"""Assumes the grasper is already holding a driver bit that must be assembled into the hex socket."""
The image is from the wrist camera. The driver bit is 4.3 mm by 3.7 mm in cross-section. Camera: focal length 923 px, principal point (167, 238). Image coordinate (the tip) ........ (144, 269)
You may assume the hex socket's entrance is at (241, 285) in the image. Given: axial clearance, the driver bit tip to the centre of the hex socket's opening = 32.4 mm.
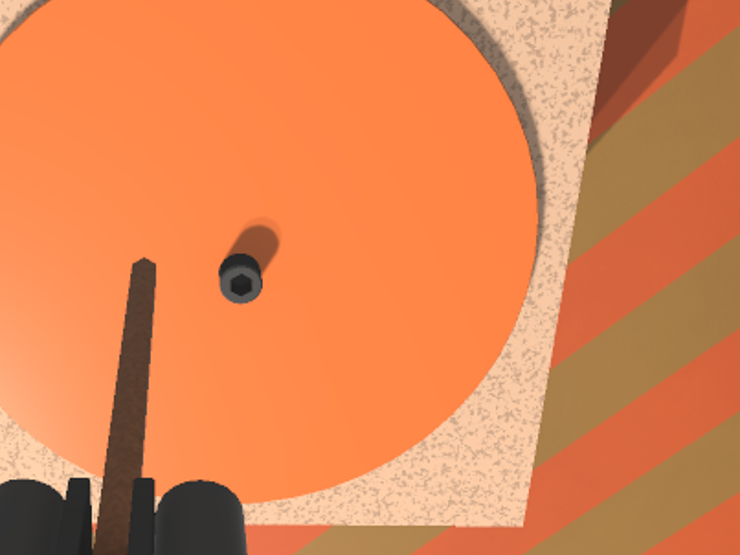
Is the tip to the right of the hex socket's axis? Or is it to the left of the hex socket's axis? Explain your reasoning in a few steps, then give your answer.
Tip at (144, 269), hex socket at (241, 285)
Gap along the axis ≈ 32.4 mm
Pushed straight in, it lands at (151, 200)
Its miss has a component of 86.9 px left
Scale that way ≈ 5.28 px/mm
Offset = 86.9 / 5.28 = 16.5 mm
Answer: left
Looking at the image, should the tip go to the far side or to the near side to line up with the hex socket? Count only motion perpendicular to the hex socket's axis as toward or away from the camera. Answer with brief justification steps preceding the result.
Tip at (144, 269), hex socket at (241, 285)
Gap along the axis ≈ 32.4 mm
Pushed straight in, it lands at (151, 200)
Its miss has a component of 87.9 px to the near side
Scale that way ≈ 4.91 px/mm
Offset = 87.9 / 4.91 = 17.9 mm
Answer: far side
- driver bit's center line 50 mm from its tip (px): (124, 462)
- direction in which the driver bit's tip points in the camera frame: [0.02, -0.37, 0.93]
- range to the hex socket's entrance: 17.9 cm
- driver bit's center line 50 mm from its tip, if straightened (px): (124, 462)
